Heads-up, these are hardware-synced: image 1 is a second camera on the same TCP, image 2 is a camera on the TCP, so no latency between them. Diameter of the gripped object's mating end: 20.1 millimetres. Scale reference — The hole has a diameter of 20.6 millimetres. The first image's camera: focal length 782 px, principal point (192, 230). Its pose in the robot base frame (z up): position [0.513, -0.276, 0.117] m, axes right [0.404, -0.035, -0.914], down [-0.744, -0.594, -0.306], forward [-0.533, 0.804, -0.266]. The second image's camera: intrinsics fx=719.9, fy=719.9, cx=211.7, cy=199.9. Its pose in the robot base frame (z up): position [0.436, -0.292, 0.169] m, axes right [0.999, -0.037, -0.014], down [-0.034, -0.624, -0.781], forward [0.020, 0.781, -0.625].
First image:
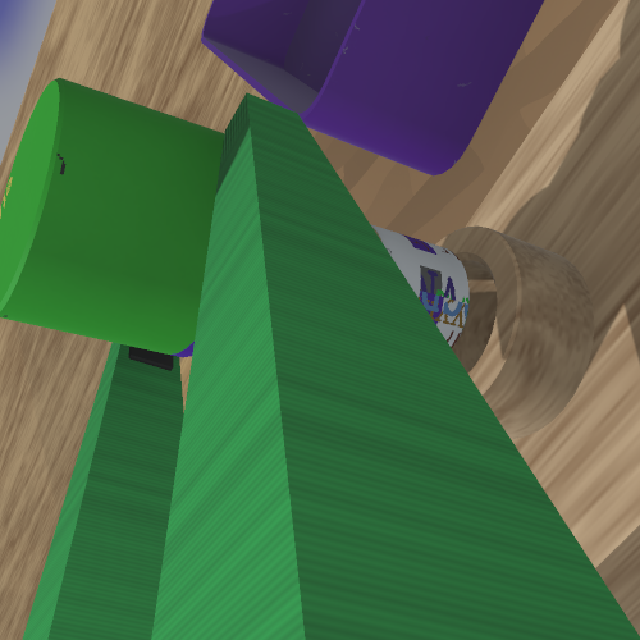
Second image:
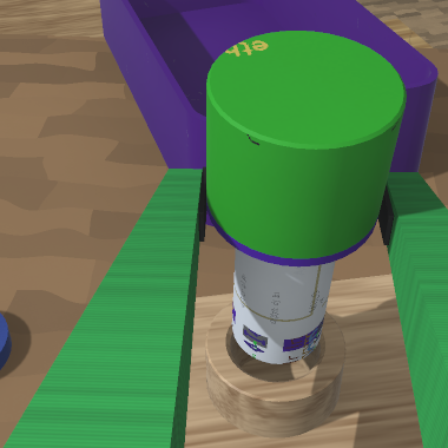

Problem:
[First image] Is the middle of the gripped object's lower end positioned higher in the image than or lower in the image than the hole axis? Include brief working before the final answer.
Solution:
Tip at (429, 308), hole at (447, 319)
Gap along the axis ≈ 3.1 mm
Pushed straight in, it lands at (446, 314)
Its miss has a component of 4.4 px toward the top of the picture
Scale that way ≈ 6.21 px/mm
Offset = 4.4 / 6.21 = 0.7 mm
=> Higher

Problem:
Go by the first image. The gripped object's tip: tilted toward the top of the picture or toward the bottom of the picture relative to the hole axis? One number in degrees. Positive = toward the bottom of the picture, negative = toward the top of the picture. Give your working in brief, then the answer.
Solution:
Tip at (429, 308)
50 mm back along its center line: (143, 229)
If it were straight, that would be at (139, 211)
The difference has a component of 15.3 px toward the bottom of the picture
At about 7.12 px/mm, that's 15.3 / 7.12 = 2.1 mm
Its back end leans asin(2.1 / 50) = 2° that way, so its tip points toward the top of the picture
=> -2

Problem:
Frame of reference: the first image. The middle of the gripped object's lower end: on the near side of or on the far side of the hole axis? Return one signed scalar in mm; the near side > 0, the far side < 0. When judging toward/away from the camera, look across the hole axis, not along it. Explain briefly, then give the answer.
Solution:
The first image: tip at (429, 308), hole at (447, 319)
The second image: tip at (276, 328), hole at (275, 341)
Let g be the gap along the axis, d the offset away from the first image's camera, and s the offset downward in the first image
s ≈ -0.7 mm
In the first image it looks 3.0 mm out along the axis: 0.82 g + 0.57 d = 3.0
In the second image it looks 0.0 mm across the axis (right is positive): -0.67 d - 0.74 s = 0.0
Solving: g = 3.1 mm, d = 0.8 mm
=> -0.8

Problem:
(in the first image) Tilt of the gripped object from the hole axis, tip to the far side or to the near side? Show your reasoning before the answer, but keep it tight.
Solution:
If it were straight, the gripped object would be seen about 57° from end-on
It's seen about 51° from end-on
Its back end leans 57 - 51 = 6° to the near side, so its tip points to the far side
=> Far side
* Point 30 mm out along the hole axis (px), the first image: (282, 264)
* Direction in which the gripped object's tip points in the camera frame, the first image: [0.90, 0.26, 0.36]
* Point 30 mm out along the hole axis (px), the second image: (281, 243)
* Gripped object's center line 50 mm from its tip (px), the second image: (296, 163)
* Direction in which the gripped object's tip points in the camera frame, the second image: [-0.01, 0.71, 0.70]
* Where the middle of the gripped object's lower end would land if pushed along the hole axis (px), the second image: (275, 338)

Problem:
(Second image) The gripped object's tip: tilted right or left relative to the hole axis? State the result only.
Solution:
Left

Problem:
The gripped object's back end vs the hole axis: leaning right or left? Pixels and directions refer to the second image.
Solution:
Right
